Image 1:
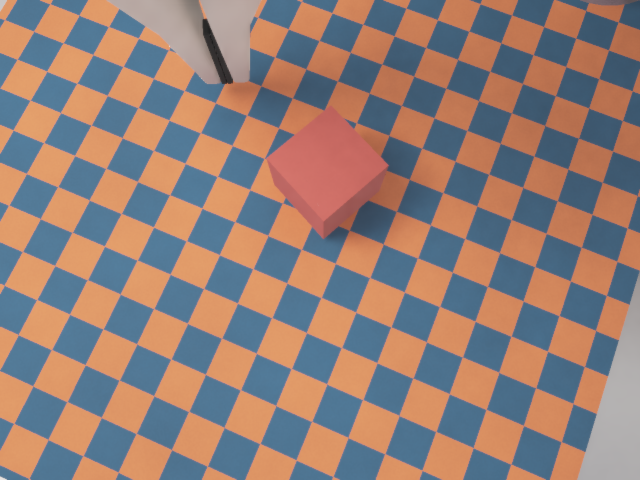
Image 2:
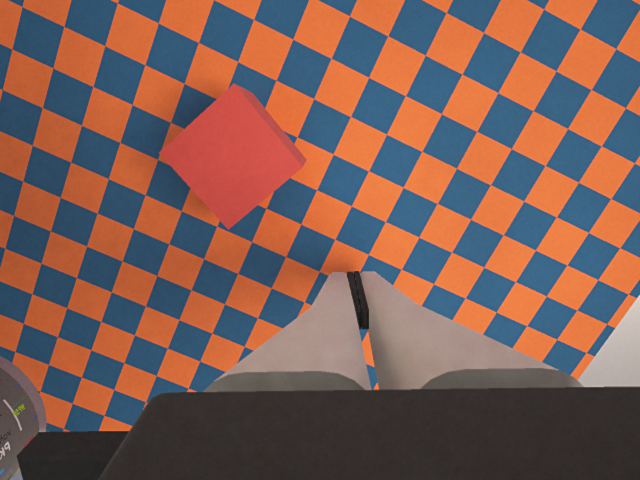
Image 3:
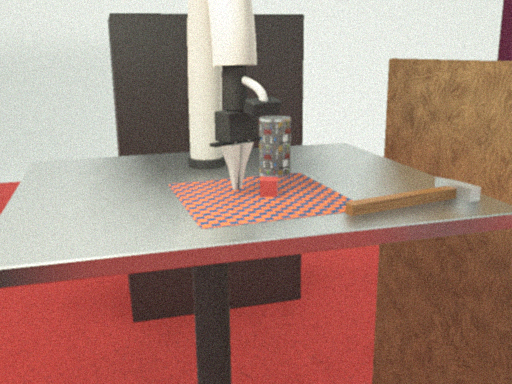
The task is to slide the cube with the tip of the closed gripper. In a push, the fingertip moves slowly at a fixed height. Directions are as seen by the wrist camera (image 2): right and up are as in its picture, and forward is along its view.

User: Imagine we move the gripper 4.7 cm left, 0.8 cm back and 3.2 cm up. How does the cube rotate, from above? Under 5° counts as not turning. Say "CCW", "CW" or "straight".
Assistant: CW
